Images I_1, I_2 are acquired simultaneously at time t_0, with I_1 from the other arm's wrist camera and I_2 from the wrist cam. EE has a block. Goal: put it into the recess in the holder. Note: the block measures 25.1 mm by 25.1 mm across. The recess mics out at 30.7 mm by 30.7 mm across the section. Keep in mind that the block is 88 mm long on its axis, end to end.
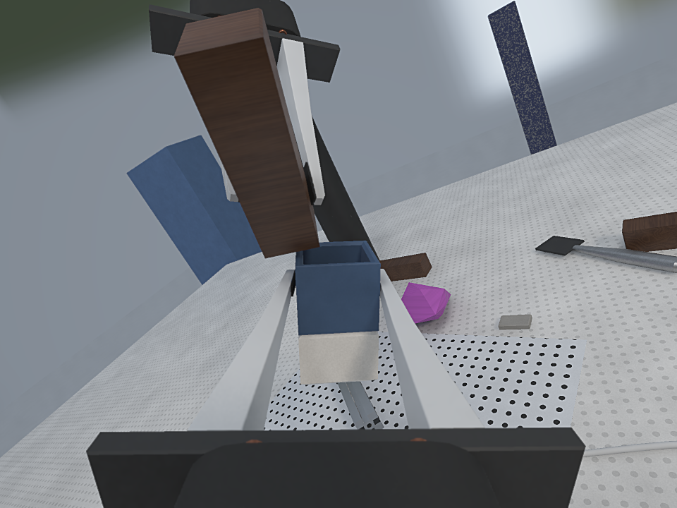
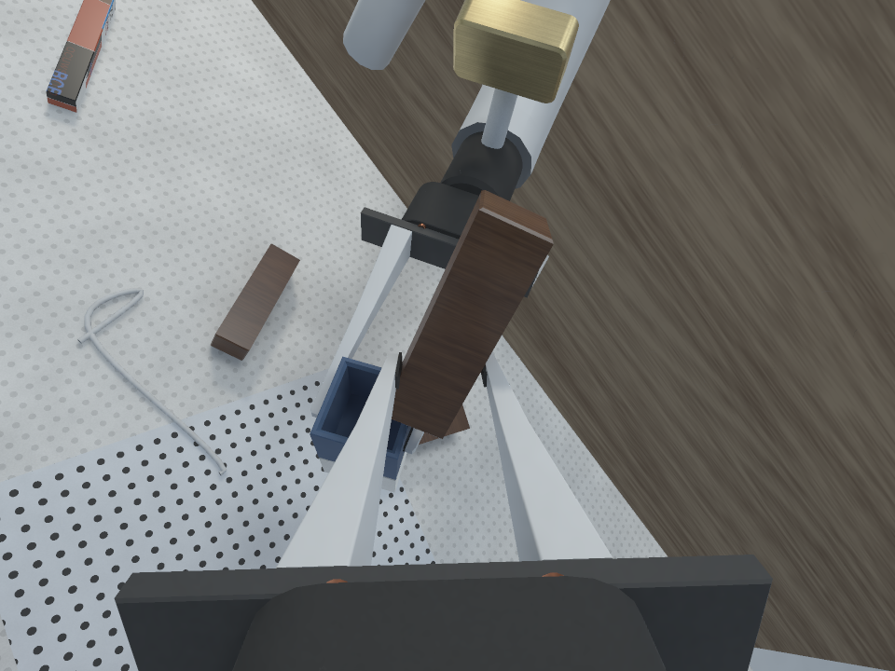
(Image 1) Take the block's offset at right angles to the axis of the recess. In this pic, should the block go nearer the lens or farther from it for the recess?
Farther

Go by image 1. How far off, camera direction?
1.0 mm too close to the camera.

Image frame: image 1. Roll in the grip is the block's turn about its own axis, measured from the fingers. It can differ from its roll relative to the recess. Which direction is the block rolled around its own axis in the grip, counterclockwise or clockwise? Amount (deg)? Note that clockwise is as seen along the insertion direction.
Clockwise, 7°

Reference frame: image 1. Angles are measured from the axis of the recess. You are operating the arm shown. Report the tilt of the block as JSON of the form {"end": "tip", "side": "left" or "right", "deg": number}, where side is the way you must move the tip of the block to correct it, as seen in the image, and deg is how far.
{"end": "tip", "side": "left", "deg": 10}

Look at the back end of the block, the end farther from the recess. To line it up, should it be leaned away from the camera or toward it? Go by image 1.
Away

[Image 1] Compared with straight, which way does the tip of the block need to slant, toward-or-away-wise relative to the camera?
Toward the camera
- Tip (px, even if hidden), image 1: (291, 234)
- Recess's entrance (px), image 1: (334, 252)
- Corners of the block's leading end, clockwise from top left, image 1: (266, 222), (312, 213), (318, 247), (267, 258)
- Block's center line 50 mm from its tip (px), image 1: (259, 141)
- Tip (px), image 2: (416, 409)
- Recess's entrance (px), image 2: (368, 405)
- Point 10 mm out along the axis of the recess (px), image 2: (368, 396)
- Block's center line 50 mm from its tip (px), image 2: (467, 309)
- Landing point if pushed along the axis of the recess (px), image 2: (415, 417)
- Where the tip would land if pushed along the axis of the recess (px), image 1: (292, 254)

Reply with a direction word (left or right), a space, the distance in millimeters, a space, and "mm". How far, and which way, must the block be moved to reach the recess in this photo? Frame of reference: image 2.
left 19.9 mm

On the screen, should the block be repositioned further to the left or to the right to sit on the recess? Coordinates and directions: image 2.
It should be repositioned further to the left.
